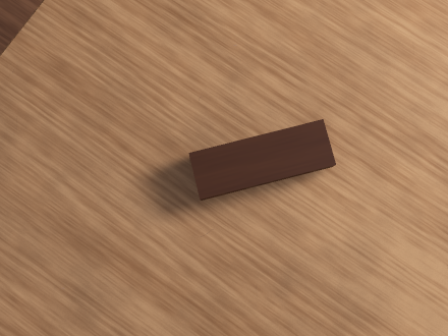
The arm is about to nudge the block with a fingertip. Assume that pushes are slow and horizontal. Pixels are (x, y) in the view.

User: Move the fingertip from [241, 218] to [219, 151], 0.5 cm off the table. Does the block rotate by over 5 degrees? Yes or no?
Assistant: Yes
